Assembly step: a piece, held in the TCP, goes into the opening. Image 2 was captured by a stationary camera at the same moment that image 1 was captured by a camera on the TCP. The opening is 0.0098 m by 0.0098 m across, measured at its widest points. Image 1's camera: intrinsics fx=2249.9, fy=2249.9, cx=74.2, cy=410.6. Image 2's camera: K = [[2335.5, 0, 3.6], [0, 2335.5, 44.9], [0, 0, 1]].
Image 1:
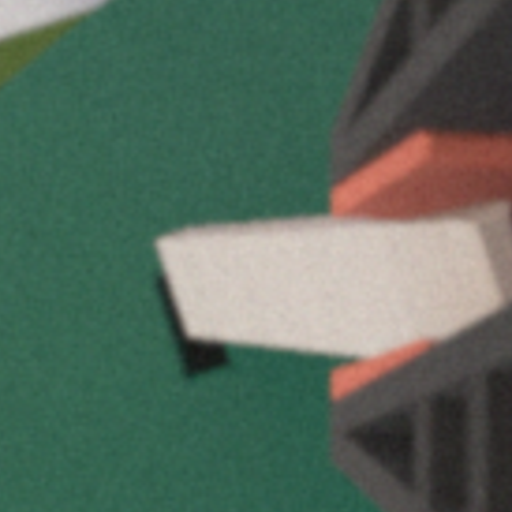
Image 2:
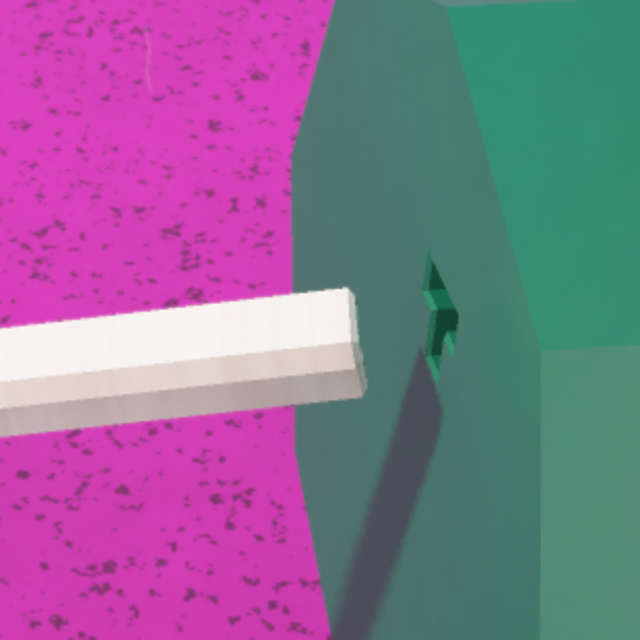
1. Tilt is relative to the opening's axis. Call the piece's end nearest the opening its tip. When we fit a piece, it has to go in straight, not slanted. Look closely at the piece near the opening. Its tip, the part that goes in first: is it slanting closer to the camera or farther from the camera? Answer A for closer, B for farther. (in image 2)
A
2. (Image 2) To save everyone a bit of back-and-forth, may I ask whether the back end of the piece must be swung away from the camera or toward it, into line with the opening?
Toward
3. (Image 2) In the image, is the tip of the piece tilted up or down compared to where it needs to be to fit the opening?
up
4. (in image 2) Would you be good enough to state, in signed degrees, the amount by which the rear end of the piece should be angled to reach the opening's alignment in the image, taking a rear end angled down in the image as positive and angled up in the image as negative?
-3°
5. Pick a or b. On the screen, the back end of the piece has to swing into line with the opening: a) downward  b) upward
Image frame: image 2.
b
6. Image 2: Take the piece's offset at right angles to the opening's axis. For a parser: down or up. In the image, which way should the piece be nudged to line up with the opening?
up
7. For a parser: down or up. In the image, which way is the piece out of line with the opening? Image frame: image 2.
down
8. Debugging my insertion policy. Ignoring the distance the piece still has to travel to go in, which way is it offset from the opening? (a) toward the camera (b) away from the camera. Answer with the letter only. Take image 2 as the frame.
a
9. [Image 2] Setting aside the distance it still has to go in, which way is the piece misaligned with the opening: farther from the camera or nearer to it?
Nearer
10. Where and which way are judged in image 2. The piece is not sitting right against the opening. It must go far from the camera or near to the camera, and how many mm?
Far from the camera, by 2 mm.
